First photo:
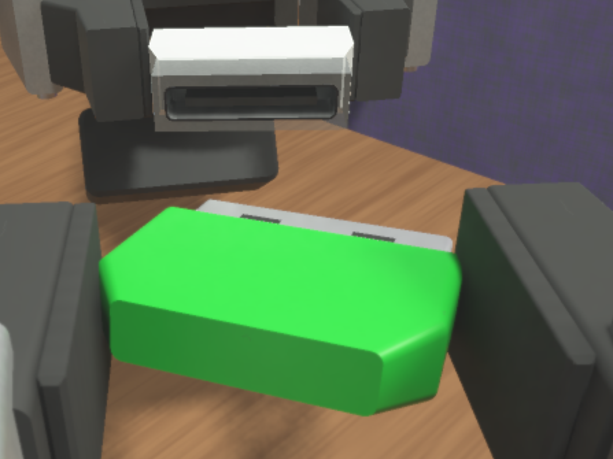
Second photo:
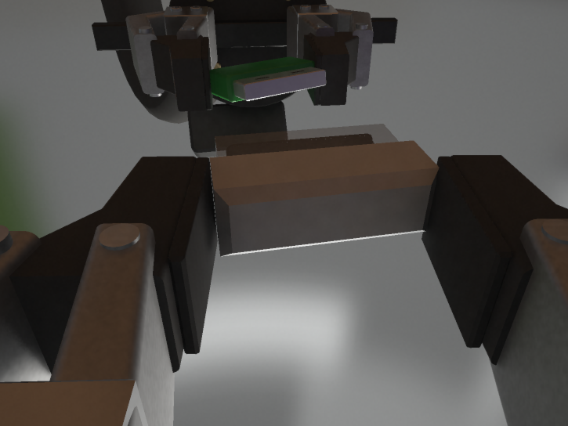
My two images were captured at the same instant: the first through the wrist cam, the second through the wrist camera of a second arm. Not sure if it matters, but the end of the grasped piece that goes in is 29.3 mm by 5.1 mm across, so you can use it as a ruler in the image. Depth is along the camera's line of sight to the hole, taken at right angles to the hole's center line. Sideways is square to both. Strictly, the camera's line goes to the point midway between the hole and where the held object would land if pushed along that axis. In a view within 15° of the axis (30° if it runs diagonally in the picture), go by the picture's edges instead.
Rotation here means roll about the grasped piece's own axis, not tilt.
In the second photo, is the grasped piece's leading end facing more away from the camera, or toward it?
Toward
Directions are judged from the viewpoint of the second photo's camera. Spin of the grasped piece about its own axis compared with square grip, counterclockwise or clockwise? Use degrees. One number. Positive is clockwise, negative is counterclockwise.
-4
